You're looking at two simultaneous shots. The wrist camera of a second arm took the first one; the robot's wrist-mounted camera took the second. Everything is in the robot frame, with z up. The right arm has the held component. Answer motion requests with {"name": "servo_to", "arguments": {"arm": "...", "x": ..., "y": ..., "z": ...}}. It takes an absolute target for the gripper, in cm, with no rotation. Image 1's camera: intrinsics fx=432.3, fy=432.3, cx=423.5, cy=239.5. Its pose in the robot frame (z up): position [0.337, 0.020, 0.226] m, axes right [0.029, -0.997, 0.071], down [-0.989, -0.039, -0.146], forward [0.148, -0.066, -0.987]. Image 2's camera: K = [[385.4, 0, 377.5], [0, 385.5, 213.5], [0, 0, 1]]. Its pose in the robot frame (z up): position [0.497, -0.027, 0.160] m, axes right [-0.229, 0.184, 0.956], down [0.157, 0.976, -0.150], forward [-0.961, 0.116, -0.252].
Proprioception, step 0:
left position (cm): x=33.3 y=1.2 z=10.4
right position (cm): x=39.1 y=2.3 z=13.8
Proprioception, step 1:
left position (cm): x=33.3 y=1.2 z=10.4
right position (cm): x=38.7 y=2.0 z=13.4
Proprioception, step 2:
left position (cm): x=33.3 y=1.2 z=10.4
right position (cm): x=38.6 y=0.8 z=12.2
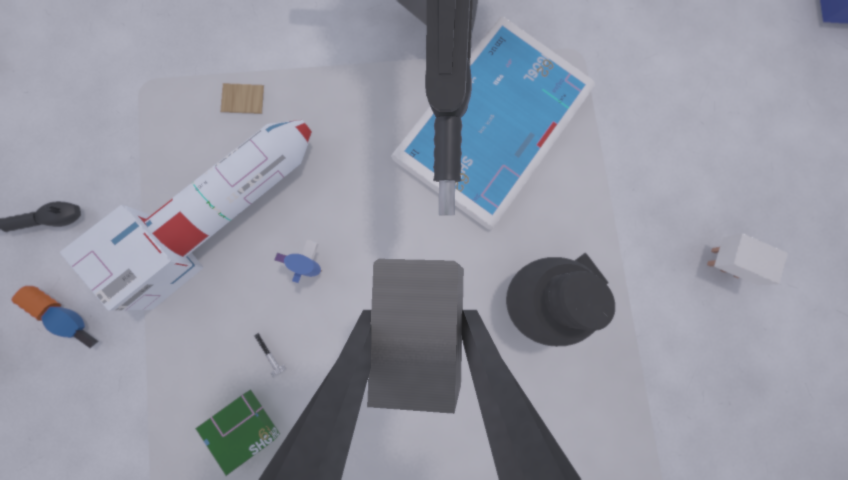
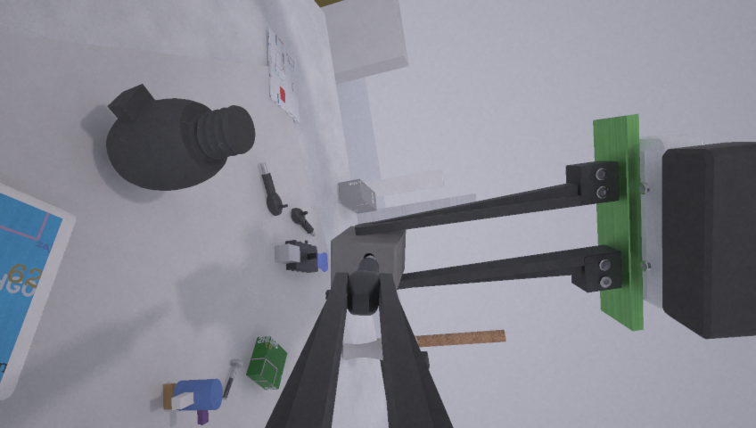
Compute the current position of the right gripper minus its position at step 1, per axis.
x=-0.1 y=-1.2 z=-1.2
